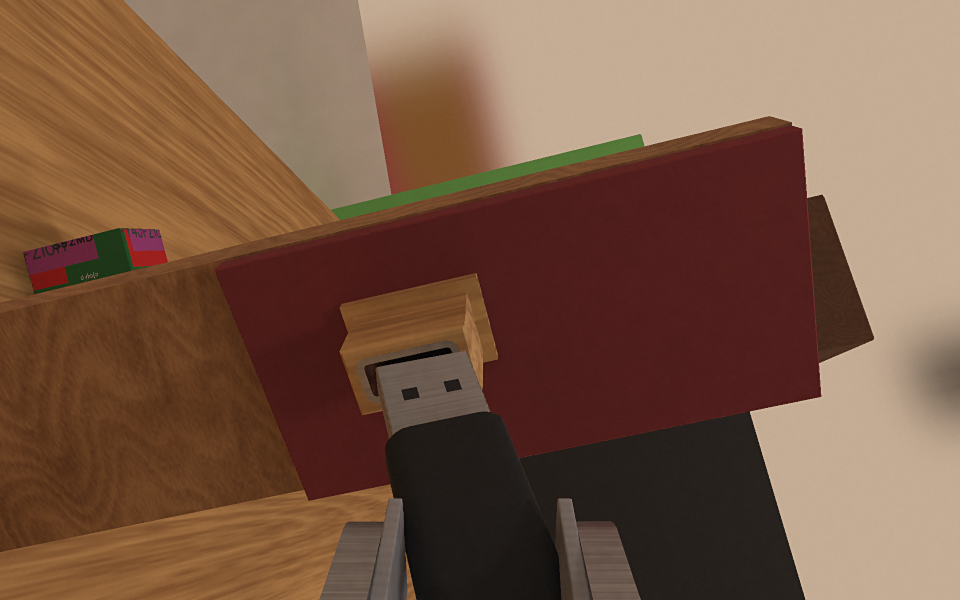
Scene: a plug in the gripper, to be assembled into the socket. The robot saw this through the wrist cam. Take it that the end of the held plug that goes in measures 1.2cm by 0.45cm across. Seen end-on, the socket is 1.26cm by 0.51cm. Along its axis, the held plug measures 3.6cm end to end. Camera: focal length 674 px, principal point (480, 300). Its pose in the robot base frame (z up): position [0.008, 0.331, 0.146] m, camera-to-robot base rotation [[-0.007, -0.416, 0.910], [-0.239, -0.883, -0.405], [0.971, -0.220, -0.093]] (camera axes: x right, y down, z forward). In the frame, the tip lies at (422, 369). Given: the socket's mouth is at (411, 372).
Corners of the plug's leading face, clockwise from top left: (374, 366), (466, 349), (466, 373), (377, 390)
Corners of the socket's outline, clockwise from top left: (363, 365), (450, 346), (459, 378), (373, 397)
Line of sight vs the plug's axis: 47°
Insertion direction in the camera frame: [0.01, -0.36, 0.93]
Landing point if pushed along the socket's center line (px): (425, 350)

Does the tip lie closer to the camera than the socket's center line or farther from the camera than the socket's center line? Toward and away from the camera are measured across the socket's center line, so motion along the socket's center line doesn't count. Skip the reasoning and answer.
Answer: Closer

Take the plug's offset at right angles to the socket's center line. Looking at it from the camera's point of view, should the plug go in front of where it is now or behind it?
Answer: behind

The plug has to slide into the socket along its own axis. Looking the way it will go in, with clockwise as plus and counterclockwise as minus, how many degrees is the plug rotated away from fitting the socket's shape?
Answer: +13°

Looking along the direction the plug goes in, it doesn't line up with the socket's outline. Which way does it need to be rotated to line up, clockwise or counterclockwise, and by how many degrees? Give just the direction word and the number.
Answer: counterclockwise 13

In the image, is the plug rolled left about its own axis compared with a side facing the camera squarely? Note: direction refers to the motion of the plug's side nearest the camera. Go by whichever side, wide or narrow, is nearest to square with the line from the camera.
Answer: No

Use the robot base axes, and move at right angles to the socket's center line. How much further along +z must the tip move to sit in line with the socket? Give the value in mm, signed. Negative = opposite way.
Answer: -2.8

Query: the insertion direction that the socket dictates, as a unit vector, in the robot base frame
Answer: [1.00, -0.06, 0.00]

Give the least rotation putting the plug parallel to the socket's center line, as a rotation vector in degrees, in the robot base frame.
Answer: [-1, -12, -22]

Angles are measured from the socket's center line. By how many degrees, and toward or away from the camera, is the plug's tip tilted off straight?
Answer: 15 degrees, toward the camera.

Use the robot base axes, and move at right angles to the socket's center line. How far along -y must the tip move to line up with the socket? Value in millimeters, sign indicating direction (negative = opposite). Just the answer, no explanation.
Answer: 2.7
